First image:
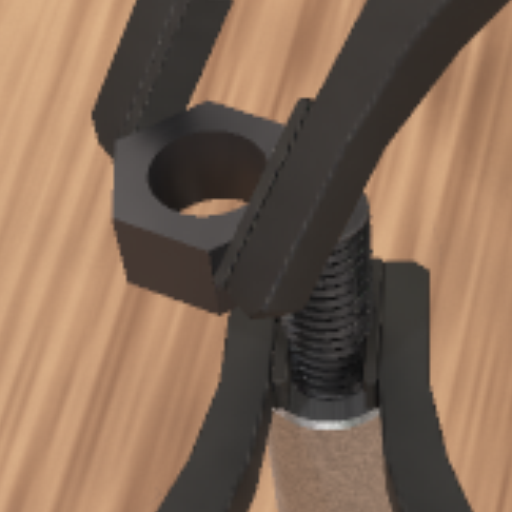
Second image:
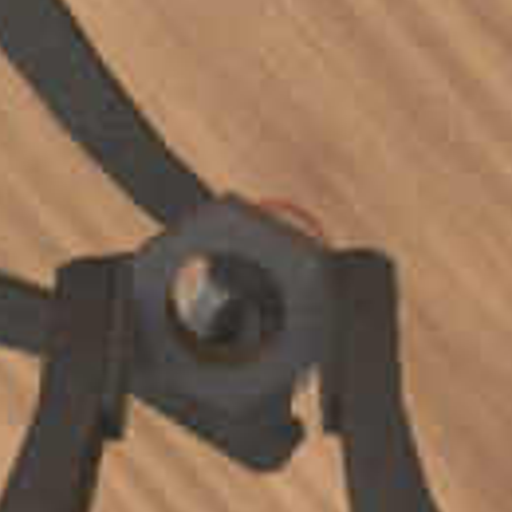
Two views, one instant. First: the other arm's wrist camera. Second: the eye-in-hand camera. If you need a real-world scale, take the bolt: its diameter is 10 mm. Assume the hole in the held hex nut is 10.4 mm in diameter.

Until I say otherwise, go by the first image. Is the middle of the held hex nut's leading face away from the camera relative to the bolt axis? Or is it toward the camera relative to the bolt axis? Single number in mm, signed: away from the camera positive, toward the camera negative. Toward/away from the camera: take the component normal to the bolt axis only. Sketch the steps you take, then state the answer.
The first image: leading end at (219, 239), bolt at (318, 206)
The second image: leading end at (232, 290), bolt at (240, 397)
Let g be the gap along the axis, d the offset away from the first image's camera, and s the offset to the right in the first image
s ≈ -9.4 mm
In the first image it looks -2.3 mm out along the axis: 0.7 g + 0.71 d + 0.04 s = -2.3
In the second image it looks -2.8 mm across the axis (right is positive): 0.97 d - 0.23 s = -2.8
Solving: g = 2.4 mm, d = -5.1 mm
So: -5.1

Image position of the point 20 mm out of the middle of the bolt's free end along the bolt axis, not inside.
(304, 39)

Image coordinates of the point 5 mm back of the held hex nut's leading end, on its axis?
(212, 200)

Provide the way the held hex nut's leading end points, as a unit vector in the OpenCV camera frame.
[-0.02, 0.63, 0.77]

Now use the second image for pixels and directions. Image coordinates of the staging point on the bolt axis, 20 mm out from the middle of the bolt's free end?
(225, 462)

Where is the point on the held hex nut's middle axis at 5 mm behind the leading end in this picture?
(228, 302)

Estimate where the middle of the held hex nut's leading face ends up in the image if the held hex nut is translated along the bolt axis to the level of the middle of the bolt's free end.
(234, 285)

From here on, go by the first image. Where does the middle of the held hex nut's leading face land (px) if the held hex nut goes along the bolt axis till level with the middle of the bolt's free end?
(222, 256)

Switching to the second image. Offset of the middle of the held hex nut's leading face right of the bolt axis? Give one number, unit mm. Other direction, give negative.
-0.4
